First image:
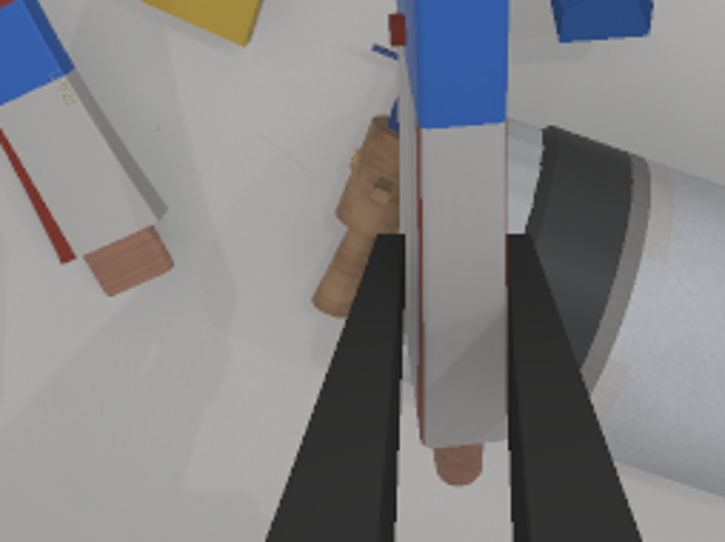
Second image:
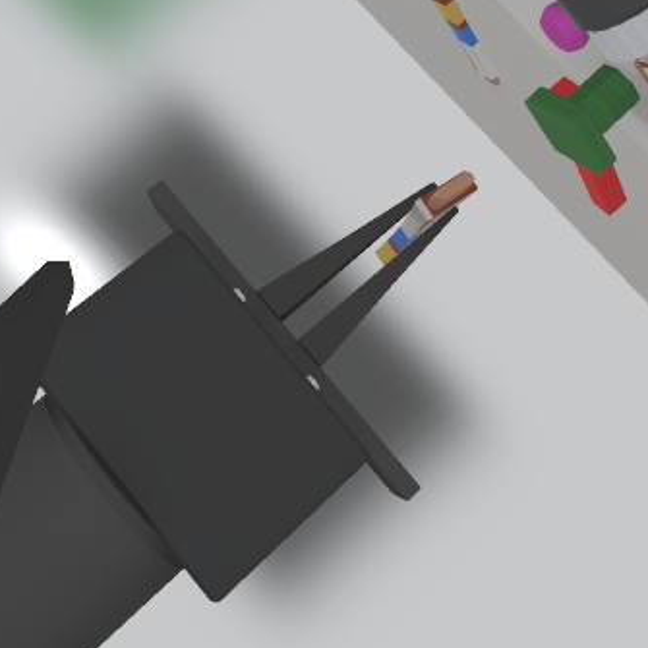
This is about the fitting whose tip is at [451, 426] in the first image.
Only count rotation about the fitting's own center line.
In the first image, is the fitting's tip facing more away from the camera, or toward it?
Away

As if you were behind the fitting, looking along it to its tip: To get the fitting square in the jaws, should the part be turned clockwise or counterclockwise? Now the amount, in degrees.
Clockwise, 8°

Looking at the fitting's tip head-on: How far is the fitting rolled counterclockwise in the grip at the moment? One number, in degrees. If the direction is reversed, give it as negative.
-8

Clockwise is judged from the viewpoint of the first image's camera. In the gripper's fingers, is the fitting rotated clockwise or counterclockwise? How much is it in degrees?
Counterclockwise, 8°

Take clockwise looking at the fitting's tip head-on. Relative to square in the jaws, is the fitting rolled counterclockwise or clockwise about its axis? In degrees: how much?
Clockwise, 8°
